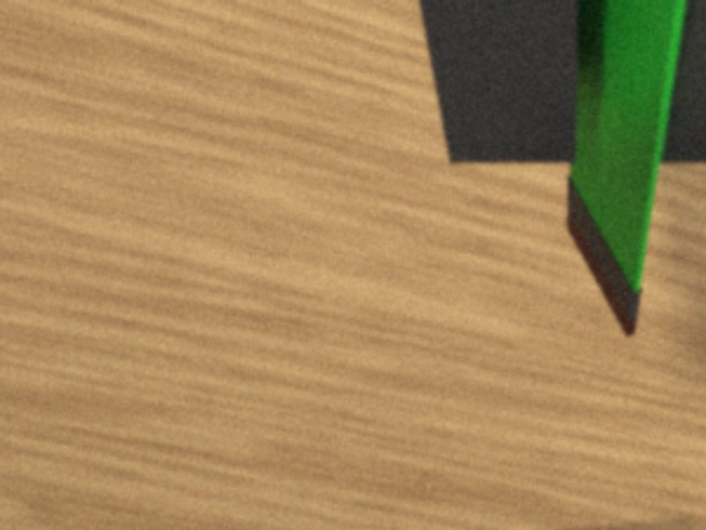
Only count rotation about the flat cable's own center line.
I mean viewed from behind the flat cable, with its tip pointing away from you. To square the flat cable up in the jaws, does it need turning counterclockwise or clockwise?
clockwise
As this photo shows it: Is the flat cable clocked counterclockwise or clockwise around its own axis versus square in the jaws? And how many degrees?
counterclockwise, 25.9 degrees
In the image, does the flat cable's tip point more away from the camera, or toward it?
away
